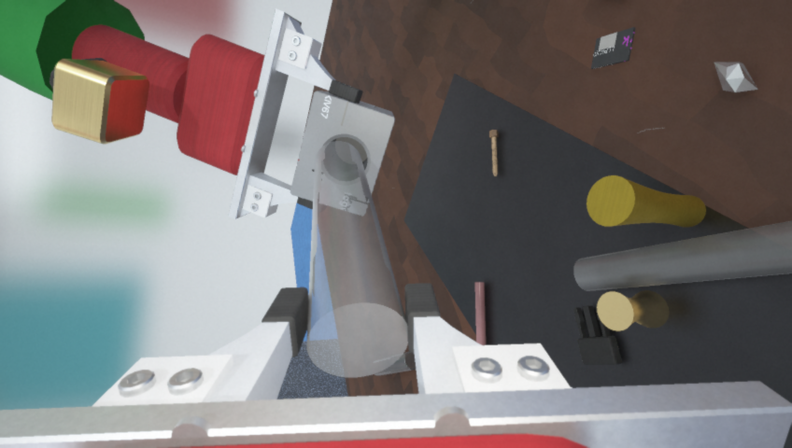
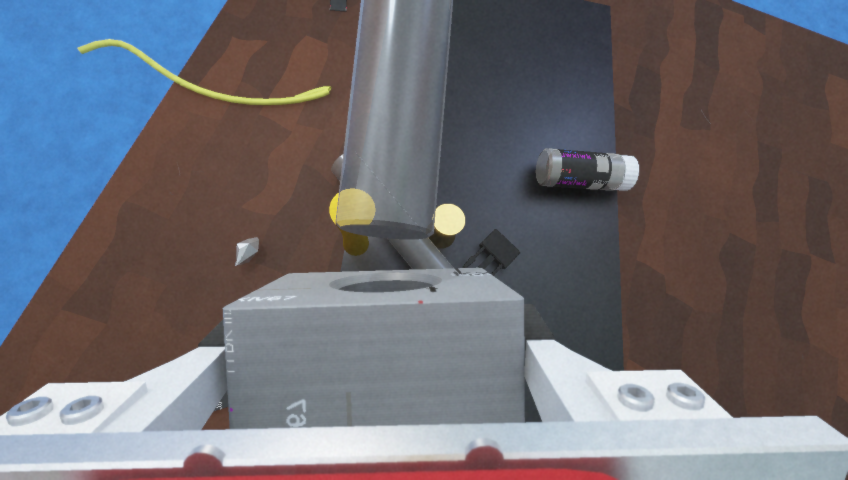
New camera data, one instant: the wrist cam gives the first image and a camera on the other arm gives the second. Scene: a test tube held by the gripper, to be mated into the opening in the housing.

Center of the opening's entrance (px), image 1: (345, 160)
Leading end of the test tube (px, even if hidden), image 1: (338, 163)
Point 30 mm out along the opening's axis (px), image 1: (339, 170)
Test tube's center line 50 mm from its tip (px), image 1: (342, 201)
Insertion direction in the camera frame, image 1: [-0.03, -0.33, 0.94]
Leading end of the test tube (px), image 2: (384, 232)
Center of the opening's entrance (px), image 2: (386, 281)
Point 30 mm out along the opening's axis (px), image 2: (383, 169)
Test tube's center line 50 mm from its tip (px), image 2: (402, 56)
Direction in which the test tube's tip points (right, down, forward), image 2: [-0.08, 0.99, -0.13]
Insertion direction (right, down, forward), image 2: [0.02, 1.00, 0.07]
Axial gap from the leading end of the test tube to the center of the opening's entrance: 13 mm
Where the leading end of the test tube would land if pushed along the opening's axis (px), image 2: (386, 282)
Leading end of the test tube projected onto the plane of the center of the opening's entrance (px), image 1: (341, 159)
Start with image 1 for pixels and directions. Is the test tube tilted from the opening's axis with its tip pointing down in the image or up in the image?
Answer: Up
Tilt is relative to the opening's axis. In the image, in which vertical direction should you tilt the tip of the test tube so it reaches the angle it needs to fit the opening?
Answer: Down
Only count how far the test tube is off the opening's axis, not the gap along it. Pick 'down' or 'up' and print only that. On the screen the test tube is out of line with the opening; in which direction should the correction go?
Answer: down
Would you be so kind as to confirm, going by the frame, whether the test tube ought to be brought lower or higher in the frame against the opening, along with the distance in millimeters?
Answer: Lower, 1 mm
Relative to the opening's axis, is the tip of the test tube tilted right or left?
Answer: Left
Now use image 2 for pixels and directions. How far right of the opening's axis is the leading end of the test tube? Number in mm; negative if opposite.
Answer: 0
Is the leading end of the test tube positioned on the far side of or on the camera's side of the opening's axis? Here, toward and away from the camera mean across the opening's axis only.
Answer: Camera's side
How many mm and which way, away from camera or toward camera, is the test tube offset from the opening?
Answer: 2 mm toward the camera.
